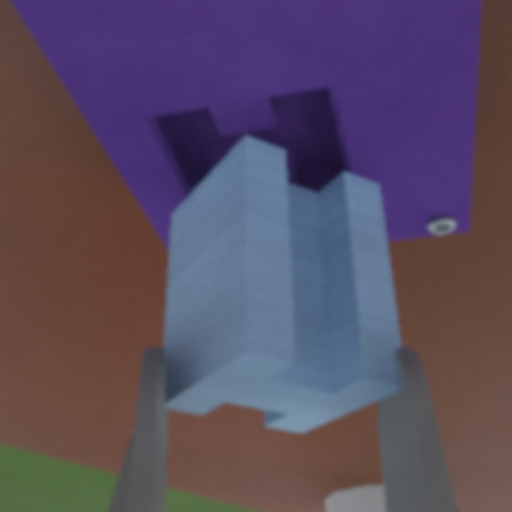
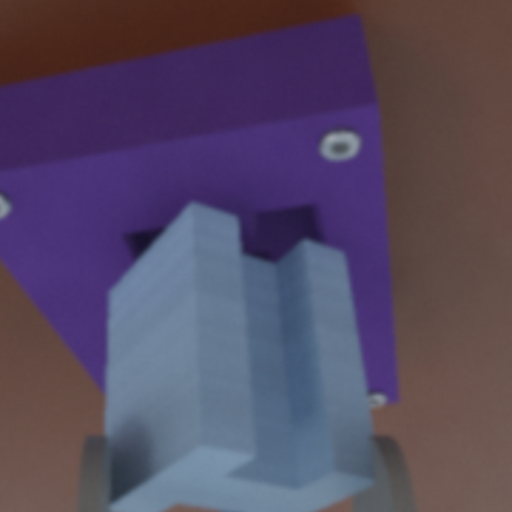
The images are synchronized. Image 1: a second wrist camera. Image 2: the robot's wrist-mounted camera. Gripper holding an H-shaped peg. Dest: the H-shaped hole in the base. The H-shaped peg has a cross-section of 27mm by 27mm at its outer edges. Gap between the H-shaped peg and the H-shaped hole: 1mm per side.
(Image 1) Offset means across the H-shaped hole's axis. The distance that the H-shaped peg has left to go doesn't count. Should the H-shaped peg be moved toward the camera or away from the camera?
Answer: toward the camera
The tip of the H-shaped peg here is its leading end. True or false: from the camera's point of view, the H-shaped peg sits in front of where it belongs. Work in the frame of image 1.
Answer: False
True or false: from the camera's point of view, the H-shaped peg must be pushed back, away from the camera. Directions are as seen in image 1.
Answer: False
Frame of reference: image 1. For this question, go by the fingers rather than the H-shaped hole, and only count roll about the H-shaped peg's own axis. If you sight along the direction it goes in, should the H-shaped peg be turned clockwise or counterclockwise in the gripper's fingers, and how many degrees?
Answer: Counterclockwise, 29 degrees
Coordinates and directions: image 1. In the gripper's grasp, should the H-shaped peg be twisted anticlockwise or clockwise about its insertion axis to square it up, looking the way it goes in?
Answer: Anticlockwise
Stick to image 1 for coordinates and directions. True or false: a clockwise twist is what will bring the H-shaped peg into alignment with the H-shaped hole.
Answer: False
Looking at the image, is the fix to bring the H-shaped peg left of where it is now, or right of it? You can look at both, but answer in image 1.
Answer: The fix is to bring it left.
